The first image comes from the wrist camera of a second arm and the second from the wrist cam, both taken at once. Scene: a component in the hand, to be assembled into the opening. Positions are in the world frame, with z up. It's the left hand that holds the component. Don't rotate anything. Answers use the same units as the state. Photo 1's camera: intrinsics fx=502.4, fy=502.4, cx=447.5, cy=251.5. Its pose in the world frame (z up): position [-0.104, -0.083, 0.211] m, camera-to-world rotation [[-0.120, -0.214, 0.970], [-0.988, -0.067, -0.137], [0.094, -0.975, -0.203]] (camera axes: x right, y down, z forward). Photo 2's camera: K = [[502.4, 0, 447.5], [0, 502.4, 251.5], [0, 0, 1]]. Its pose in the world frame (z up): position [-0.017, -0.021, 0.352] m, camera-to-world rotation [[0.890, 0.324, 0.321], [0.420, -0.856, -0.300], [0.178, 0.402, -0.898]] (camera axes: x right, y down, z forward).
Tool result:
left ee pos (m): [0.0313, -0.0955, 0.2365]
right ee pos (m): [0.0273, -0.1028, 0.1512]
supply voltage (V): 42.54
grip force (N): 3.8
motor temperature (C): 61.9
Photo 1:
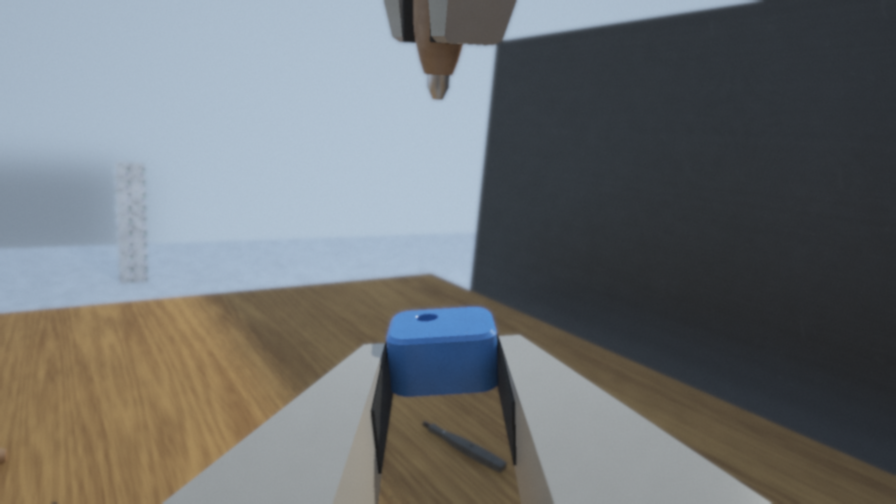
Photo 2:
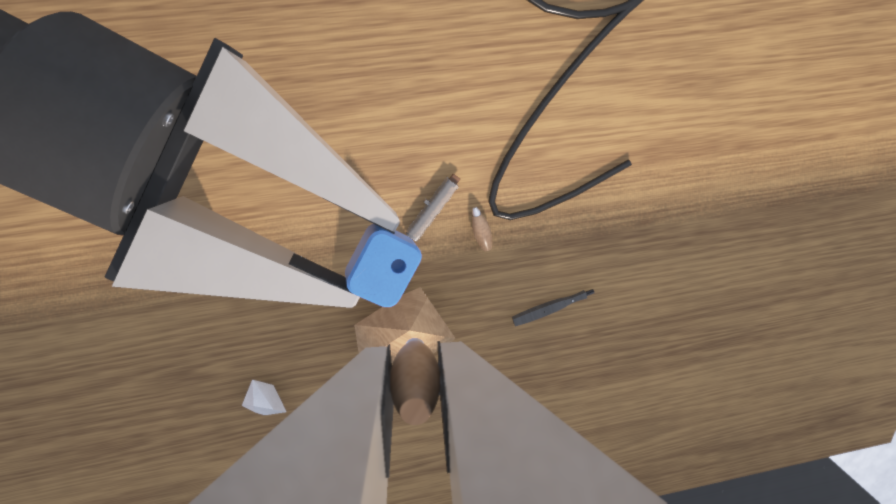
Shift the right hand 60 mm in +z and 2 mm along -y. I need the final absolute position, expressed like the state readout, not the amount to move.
[0.0273, -0.1048, 0.2112]
